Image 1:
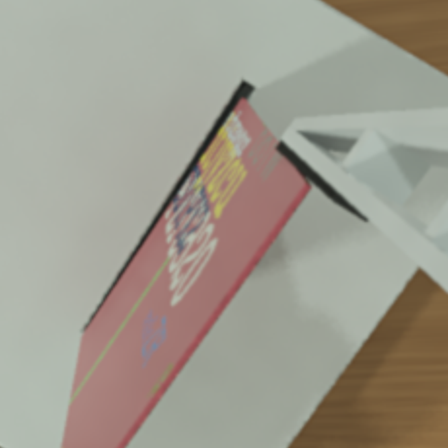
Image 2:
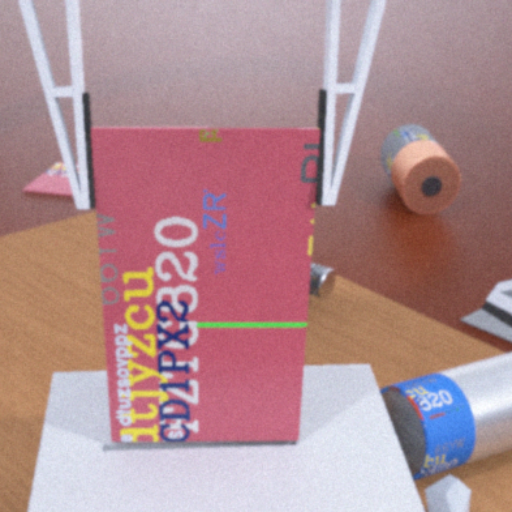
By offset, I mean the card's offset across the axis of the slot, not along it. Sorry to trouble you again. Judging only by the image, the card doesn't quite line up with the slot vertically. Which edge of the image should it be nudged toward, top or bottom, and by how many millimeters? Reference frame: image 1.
Top, 1.4 mm
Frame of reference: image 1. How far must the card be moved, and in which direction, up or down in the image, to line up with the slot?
1.4 mm up
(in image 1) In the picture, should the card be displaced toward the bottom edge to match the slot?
No
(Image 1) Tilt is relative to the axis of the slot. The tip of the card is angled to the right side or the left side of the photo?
It is angled to the left side.
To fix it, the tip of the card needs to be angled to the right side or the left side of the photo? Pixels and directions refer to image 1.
It needs to be angled to the right side.
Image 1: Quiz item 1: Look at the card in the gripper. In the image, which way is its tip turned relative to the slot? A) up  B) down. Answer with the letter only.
A
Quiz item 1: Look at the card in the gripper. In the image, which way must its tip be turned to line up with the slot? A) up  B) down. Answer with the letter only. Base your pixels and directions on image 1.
B
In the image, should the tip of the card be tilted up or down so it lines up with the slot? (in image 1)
down
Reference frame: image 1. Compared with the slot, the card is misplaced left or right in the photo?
Left
